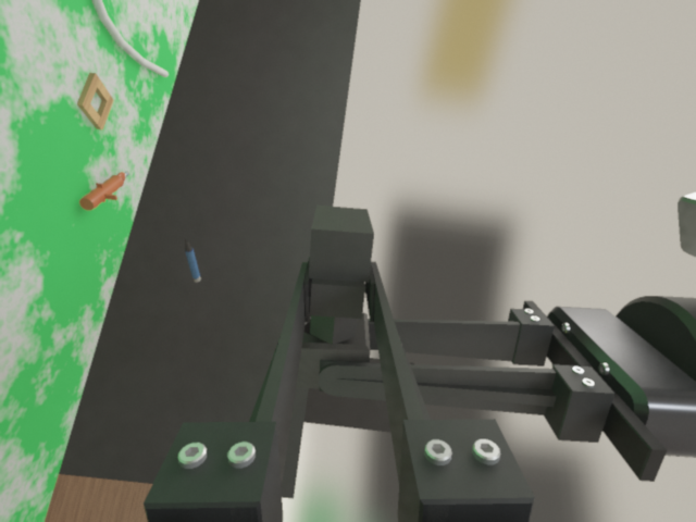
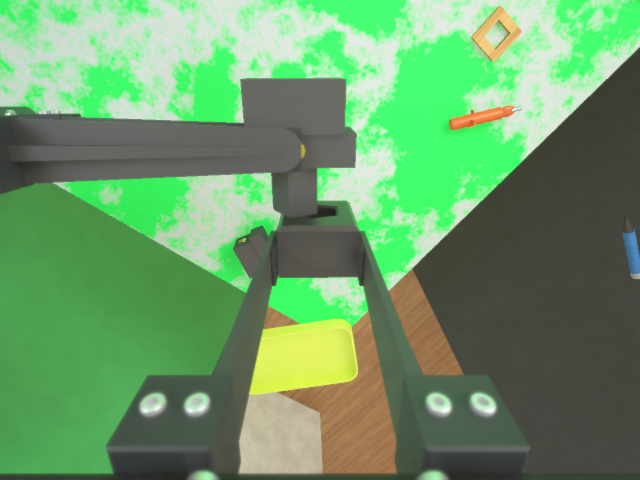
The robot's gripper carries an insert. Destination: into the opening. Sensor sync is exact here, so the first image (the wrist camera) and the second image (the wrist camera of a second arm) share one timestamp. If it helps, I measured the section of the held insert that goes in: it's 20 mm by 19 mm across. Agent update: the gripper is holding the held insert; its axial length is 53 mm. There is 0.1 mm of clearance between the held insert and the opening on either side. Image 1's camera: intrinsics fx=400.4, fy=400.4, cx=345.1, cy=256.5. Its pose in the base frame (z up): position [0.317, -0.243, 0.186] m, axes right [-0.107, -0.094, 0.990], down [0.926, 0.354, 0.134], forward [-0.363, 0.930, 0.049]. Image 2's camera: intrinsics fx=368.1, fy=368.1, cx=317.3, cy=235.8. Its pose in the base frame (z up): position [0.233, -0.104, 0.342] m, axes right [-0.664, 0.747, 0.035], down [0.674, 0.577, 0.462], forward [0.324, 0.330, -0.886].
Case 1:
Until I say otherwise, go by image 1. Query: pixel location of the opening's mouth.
(322, 325)
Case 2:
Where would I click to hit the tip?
(332, 332)
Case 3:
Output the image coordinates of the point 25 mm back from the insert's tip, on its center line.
(337, 281)
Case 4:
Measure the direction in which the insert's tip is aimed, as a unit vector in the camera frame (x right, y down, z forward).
[-0.09, 0.93, 0.35]
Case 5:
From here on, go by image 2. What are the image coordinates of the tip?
(297, 209)
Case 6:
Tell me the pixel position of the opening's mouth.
(317, 210)
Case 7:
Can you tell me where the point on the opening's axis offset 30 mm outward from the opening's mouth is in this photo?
(316, 142)
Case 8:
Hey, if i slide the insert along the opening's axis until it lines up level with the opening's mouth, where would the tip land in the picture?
(297, 214)
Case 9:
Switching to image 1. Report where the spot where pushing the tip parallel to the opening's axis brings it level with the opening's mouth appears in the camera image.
(332, 336)
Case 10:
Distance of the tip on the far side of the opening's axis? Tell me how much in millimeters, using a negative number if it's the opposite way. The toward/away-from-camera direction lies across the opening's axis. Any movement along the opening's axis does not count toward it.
-9
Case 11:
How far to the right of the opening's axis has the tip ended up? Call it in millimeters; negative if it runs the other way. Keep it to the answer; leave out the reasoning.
5
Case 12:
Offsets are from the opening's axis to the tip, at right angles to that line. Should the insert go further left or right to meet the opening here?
left
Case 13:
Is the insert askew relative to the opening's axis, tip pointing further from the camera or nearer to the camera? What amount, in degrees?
0°
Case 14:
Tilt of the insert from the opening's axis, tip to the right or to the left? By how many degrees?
3° left
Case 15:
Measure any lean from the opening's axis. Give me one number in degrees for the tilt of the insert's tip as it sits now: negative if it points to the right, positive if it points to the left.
+3°
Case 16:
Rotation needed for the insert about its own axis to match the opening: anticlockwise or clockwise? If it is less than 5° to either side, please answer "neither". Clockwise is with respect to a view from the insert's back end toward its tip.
neither
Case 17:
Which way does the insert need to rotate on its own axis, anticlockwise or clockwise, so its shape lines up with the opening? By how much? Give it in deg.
2° clockwise
